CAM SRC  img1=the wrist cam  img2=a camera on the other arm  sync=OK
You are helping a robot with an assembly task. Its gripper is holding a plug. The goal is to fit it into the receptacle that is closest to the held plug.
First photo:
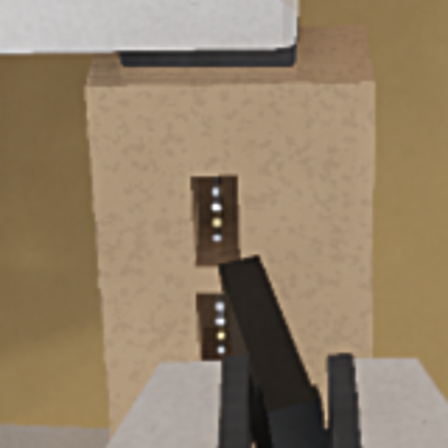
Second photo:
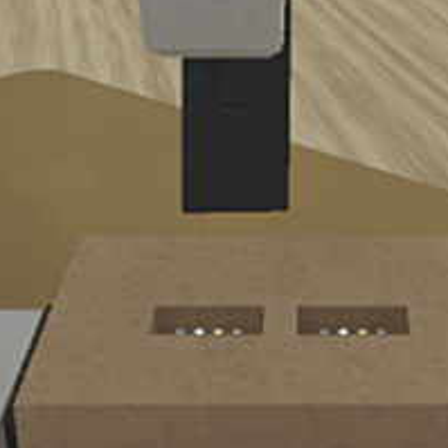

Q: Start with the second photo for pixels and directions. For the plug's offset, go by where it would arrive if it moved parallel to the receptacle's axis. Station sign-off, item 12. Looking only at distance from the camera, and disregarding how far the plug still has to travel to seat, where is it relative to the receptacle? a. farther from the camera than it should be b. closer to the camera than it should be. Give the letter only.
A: a
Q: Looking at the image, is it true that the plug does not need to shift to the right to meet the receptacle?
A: Yes
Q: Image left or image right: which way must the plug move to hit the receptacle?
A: Image left
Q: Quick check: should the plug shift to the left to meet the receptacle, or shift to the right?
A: It should shift to the left.
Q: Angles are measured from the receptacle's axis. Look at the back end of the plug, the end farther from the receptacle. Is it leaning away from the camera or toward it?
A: Away
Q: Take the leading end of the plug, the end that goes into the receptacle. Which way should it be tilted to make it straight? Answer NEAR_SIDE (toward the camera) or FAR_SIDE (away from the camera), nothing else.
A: FAR_SIDE
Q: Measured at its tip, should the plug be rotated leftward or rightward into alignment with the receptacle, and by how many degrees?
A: Rightward, 2°
